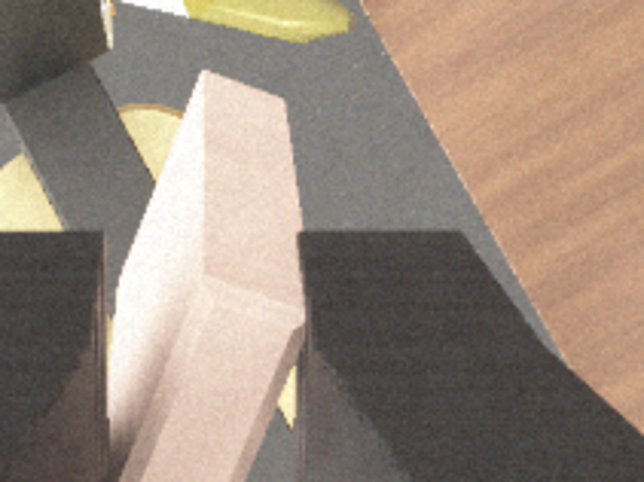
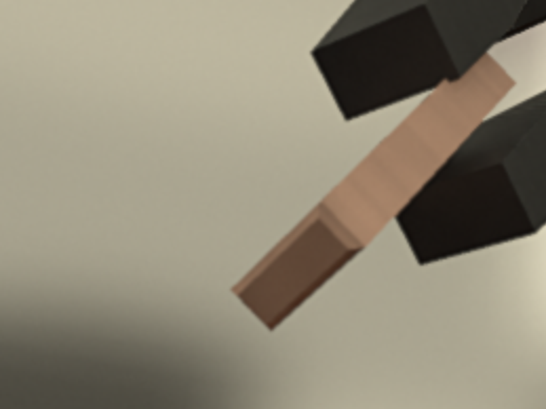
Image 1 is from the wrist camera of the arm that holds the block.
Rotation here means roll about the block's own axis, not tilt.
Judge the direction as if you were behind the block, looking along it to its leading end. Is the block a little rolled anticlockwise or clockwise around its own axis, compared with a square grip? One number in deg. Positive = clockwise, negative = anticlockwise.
21

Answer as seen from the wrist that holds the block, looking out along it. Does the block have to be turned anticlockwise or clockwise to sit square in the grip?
anticlockwise

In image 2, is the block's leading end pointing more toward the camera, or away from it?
toward
